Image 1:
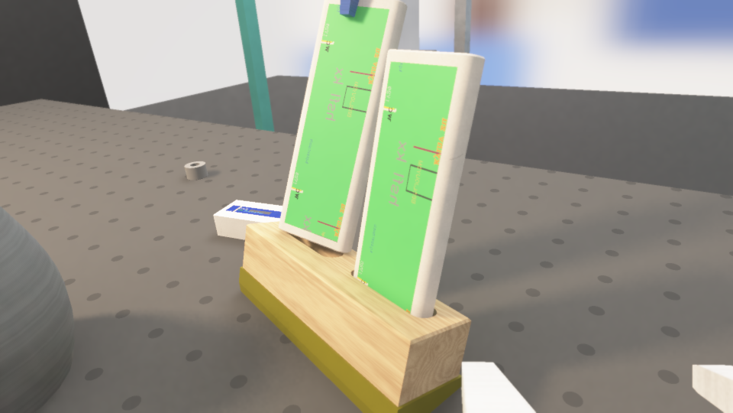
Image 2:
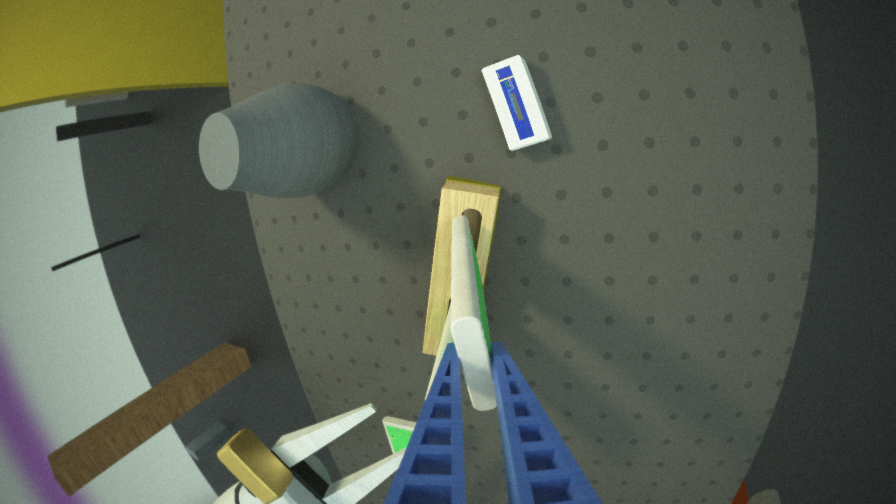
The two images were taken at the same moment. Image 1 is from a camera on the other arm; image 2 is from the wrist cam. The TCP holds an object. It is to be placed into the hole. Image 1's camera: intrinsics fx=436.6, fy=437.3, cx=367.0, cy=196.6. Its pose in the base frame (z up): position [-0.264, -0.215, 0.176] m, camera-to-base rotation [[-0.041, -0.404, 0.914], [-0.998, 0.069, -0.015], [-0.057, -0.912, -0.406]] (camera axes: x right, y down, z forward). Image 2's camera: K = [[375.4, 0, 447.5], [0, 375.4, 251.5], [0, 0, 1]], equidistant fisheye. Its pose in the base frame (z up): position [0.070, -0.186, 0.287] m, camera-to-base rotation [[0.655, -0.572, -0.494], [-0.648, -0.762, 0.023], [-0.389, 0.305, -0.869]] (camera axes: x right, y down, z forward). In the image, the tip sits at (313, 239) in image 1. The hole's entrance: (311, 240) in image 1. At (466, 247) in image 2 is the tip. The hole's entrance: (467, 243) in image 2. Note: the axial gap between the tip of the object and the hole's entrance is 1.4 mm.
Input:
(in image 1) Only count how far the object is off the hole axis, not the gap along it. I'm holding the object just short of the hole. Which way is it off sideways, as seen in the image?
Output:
Right.
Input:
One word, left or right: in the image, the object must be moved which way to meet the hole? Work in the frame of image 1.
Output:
left
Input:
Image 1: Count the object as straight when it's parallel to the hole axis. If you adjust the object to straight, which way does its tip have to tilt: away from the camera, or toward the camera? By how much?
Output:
Away from the camera, 5 degrees
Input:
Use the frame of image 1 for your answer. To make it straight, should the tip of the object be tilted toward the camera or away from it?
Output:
The tip should be tilted 5° away from the camera.
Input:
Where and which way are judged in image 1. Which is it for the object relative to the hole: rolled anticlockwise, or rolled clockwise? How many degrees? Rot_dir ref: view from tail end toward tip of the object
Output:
21 degrees anticlockwise
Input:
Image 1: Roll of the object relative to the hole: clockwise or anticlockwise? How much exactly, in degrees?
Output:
21 degrees anticlockwise
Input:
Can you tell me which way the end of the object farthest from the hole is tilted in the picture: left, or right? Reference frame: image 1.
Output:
Right
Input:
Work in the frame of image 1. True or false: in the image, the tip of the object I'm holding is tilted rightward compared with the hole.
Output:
False
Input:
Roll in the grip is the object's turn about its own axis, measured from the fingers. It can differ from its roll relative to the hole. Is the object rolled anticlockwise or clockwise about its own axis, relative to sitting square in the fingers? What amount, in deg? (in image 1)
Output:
14 degrees anticlockwise
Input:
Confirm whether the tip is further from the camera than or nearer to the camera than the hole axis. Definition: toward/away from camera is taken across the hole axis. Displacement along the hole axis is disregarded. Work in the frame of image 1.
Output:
Nearer
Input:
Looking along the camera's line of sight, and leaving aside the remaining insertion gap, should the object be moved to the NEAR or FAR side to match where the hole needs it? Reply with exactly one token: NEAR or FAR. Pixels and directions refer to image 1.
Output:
FAR
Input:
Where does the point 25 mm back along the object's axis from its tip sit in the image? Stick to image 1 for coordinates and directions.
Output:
(322, 196)
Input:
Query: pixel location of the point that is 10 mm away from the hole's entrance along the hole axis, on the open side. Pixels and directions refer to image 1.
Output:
(313, 223)
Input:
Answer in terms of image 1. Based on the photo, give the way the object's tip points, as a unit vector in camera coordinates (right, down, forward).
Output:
[-0.22, 0.96, 0.15]
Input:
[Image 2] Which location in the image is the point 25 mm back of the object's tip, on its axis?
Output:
(467, 261)
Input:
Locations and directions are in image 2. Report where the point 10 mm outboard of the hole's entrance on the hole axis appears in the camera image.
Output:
(466, 248)
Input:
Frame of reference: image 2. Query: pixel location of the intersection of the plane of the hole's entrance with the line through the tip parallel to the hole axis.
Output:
(466, 247)
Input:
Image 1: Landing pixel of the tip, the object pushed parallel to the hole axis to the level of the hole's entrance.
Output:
(313, 241)
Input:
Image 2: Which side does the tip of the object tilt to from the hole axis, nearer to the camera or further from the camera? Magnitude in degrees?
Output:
2 degrees further
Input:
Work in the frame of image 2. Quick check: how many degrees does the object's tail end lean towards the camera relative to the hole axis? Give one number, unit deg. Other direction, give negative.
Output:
2
